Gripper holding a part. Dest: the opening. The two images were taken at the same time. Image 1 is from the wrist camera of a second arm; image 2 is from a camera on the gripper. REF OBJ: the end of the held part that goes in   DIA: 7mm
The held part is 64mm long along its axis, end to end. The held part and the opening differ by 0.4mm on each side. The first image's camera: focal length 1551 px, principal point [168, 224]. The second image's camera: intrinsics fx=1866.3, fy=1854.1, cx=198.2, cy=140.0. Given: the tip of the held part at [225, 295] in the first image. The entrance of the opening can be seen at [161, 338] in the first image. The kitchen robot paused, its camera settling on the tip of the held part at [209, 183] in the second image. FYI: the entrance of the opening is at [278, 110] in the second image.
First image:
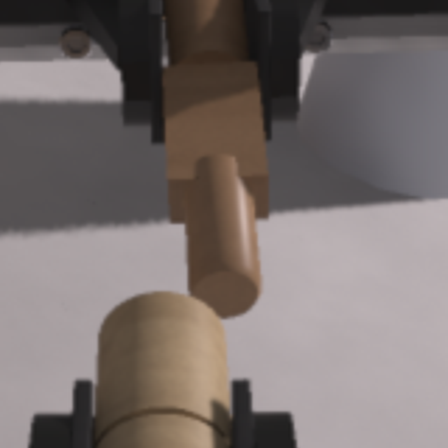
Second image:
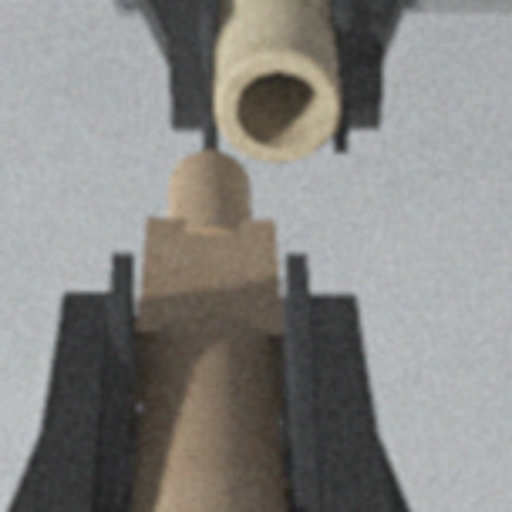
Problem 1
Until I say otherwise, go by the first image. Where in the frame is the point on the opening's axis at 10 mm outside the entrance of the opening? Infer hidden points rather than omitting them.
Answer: [161, 270]

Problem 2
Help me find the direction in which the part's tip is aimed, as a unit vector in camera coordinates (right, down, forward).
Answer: [0.02, 0.65, -0.76]

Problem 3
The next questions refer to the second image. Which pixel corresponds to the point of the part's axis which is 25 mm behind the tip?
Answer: [209, 313]

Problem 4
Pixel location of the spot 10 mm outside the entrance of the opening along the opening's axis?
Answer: [280, 160]

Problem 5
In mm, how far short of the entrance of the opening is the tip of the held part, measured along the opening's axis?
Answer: 9.4 mm

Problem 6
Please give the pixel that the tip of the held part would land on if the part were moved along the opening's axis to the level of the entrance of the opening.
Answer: [211, 135]

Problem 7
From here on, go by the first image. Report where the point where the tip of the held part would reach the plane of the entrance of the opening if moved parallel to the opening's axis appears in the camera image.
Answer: [229, 360]

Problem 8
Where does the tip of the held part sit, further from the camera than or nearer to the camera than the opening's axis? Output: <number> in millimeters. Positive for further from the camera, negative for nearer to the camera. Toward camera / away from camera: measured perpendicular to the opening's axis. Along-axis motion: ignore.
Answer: 2.8

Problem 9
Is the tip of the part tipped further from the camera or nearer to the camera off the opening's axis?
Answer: Further

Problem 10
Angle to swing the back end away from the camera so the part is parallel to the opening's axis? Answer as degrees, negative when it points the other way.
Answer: 5

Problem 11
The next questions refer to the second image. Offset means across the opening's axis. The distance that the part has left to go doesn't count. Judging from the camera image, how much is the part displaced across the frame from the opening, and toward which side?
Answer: 6.0 mm toward the left

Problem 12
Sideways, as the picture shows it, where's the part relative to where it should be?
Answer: Too far left
